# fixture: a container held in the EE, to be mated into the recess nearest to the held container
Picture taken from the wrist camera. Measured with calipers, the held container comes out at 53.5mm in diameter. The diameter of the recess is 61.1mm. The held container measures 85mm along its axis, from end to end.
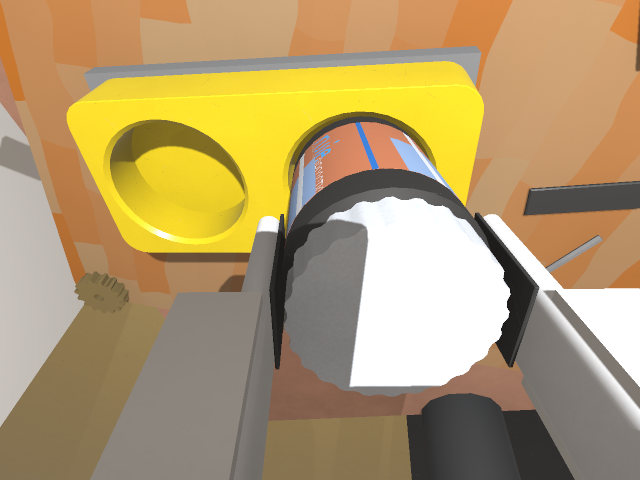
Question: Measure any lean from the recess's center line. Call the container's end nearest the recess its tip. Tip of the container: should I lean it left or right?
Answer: Right.

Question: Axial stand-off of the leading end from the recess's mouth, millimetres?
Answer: 5.1 mm

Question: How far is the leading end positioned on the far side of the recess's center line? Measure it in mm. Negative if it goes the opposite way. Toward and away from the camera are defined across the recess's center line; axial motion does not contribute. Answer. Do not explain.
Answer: -5.1

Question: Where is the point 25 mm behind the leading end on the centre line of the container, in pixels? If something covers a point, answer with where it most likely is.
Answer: (365,208)

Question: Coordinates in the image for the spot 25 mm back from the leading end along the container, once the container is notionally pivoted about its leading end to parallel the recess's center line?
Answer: (357,218)

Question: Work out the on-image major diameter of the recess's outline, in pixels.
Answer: 145 px

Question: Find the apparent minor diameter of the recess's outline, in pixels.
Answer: 124 px

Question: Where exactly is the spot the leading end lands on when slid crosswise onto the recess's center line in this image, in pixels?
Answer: (358,192)

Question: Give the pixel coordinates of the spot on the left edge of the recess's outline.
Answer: (287,186)

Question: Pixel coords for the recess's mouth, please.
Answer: (358,186)

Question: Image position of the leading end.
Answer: (358,182)

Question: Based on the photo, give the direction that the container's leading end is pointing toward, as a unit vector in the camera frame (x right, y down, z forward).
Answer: [-0.01, -0.51, 0.86]

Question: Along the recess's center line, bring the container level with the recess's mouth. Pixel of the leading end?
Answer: (358,175)

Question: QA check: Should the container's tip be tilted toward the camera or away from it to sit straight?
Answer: The tip should be tilted 10° toward the camera.

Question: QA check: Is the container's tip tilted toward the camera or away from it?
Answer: The tip is tilted 10° away from the camera.
